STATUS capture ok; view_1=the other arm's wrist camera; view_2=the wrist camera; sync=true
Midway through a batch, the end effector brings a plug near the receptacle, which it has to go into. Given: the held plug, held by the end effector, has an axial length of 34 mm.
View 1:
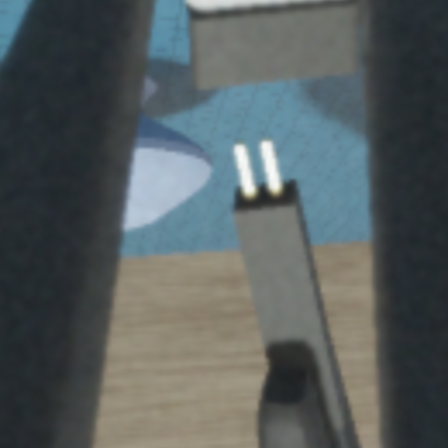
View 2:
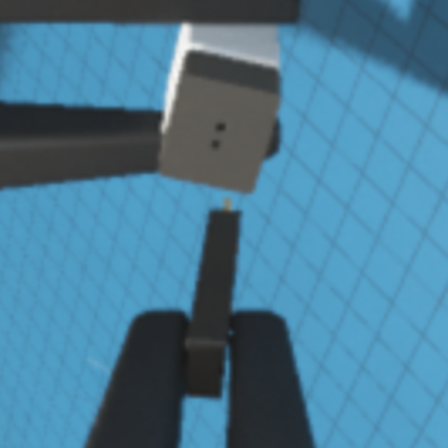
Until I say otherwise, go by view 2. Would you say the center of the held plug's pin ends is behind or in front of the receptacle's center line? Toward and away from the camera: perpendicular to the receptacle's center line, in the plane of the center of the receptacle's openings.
Behind
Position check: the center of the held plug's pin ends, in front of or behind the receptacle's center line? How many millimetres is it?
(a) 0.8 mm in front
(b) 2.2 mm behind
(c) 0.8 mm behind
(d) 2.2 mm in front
b
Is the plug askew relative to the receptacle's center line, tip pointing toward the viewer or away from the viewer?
Away
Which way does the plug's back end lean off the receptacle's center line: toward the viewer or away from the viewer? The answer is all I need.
Toward
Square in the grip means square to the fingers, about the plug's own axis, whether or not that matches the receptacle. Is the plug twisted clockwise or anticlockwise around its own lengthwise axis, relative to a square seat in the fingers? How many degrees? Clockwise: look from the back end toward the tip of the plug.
Unclear from this view: somewhere between 29 deg clockwise and 0 deg. A closer look or another angle would help.
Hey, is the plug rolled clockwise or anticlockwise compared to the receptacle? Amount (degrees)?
Unclear from this view: somewhere between 16 deg clockwise and 13 deg anticlockwise. A closer look or another angle would help.
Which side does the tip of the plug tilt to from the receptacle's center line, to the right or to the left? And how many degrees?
Right, 3 deg
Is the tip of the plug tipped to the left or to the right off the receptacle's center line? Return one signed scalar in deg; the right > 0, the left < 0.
3
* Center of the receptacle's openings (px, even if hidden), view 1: (270, 38)
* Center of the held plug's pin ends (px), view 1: (252, 141)
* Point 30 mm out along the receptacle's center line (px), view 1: (279, 293)
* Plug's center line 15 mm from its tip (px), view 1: (281, 270)
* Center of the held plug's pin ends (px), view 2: (226, 210)
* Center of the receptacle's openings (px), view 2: (219, 136)
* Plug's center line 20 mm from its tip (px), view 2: (214, 296)
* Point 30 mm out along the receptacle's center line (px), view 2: (213, 289)
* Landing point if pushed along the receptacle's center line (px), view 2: (228, 152)
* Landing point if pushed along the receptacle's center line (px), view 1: (247, 29)
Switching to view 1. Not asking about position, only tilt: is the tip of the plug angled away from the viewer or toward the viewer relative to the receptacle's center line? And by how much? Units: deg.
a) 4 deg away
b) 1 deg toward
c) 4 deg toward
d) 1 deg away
a
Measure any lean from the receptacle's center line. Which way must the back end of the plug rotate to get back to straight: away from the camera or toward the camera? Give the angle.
Away from the camera, 4°
